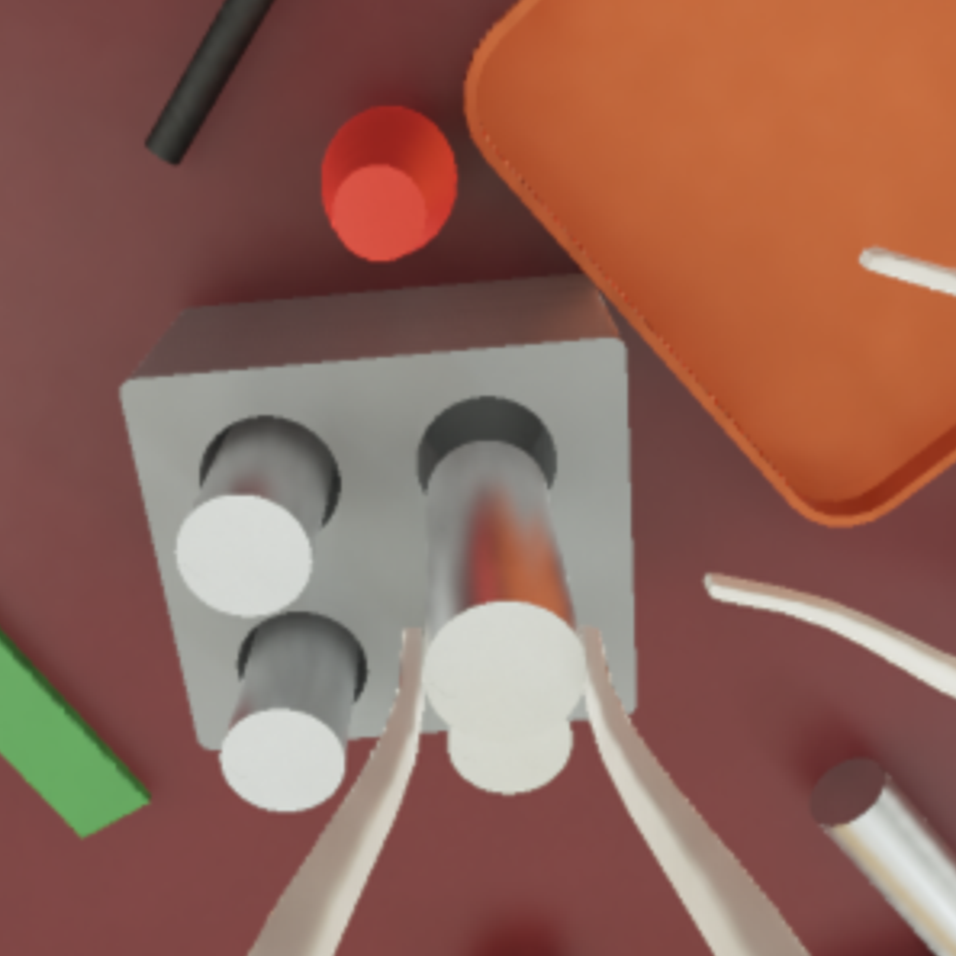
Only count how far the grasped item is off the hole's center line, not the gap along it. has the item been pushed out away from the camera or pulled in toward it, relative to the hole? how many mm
pushed out away from the camera, 2.9 mm
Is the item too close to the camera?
No.
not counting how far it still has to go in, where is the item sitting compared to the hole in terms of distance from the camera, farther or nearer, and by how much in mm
farther, 2.9 mm
